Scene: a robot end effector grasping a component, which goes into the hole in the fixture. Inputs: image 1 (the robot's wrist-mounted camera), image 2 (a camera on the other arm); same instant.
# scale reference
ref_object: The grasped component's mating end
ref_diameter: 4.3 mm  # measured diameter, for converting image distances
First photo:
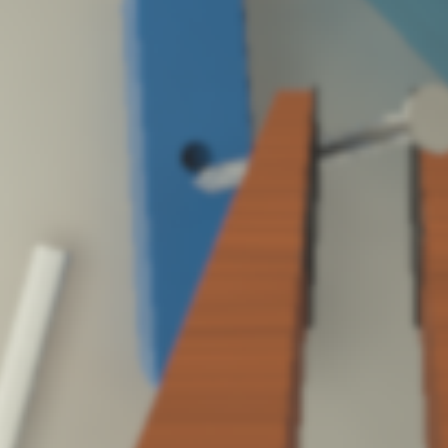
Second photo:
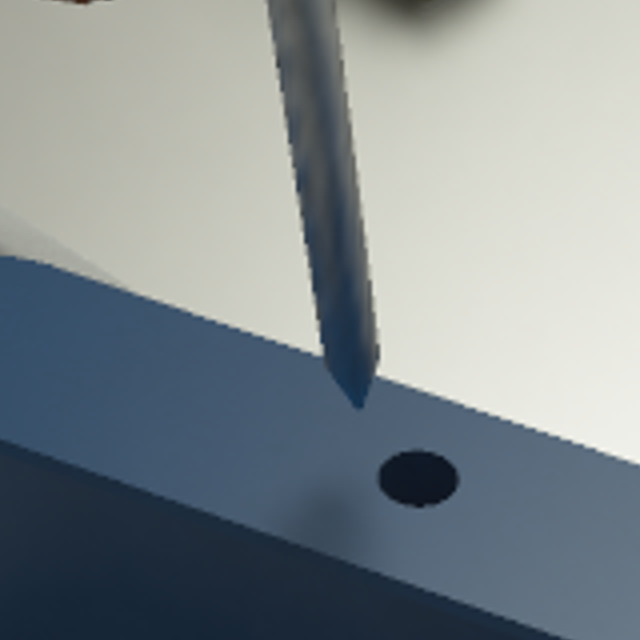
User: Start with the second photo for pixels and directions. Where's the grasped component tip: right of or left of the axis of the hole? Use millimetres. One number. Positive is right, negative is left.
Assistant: -4.8
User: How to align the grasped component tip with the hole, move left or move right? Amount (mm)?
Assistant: Right, 4.8 mm
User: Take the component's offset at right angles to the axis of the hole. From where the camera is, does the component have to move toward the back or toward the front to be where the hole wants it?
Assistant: front
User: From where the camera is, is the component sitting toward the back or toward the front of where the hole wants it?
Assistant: back
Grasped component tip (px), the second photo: [358, 406]
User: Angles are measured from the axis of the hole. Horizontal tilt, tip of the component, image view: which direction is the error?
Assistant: Right
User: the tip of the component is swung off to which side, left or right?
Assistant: right
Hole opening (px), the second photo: [418, 478]
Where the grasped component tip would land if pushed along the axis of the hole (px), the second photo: [358, 451]
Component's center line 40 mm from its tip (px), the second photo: [306, 37]
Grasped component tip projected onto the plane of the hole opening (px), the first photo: [194, 186]
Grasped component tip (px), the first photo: [197, 184]
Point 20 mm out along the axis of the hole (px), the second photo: [427, 262]
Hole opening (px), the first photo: [196, 157]
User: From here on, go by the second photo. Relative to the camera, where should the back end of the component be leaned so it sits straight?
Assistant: Away from the camera
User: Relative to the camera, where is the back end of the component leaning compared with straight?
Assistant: Toward the camera
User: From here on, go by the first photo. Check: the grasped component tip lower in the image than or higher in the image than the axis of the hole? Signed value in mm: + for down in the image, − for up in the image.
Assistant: +5.6
